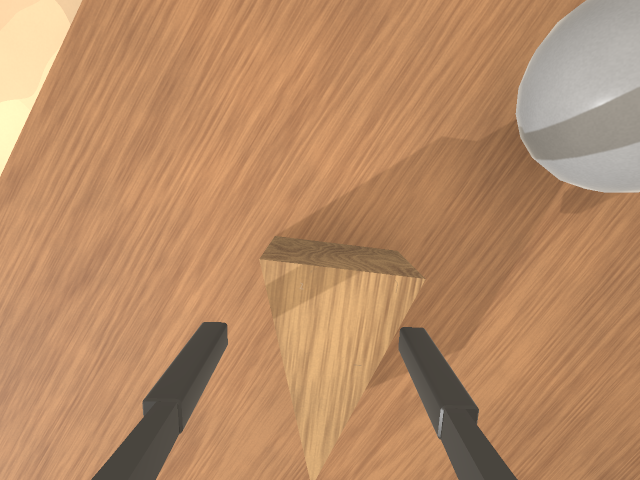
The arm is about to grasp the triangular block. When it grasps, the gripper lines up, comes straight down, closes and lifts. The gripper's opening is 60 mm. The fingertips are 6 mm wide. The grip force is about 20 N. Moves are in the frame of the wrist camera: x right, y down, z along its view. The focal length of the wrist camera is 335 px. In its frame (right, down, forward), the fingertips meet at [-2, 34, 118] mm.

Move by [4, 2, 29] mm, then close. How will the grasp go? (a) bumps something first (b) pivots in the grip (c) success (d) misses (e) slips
c

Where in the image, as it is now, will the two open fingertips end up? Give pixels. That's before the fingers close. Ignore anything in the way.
[254, 319] and [391, 323]

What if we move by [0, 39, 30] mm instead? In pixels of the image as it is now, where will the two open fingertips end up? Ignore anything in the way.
[246, 403] and [382, 406]
